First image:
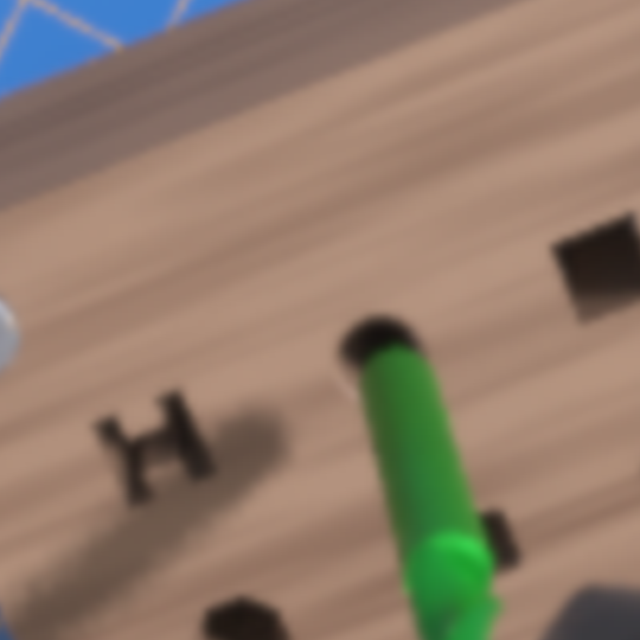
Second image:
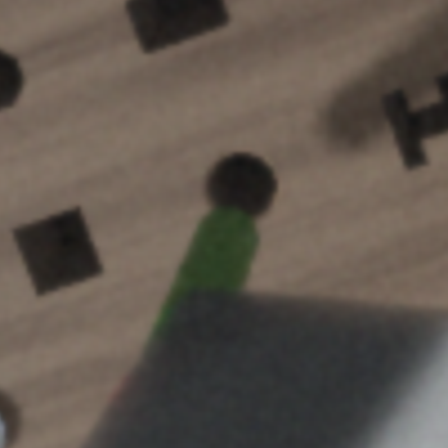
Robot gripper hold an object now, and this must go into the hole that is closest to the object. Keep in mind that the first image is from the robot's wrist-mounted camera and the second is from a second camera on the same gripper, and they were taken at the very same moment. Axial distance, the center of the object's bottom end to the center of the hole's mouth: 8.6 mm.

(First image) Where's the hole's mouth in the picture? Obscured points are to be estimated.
(379, 359)
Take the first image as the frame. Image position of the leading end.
(397, 384)
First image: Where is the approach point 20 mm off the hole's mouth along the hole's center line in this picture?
(404, 487)
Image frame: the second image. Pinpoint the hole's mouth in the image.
(242, 187)
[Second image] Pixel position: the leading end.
(227, 237)
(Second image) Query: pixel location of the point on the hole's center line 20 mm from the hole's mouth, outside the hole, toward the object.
(222, 257)
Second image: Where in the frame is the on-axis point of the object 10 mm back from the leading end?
(213, 274)
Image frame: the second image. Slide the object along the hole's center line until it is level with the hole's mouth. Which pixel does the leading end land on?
(235, 208)
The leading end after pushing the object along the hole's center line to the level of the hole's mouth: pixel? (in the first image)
(387, 333)
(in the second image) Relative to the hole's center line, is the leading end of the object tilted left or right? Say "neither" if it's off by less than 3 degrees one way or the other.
neither
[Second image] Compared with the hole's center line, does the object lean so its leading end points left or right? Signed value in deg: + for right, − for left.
1
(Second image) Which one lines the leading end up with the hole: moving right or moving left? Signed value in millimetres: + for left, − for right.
-0.4
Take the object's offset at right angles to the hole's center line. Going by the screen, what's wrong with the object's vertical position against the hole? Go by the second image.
It's low
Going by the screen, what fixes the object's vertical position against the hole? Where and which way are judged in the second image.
Bring it higher
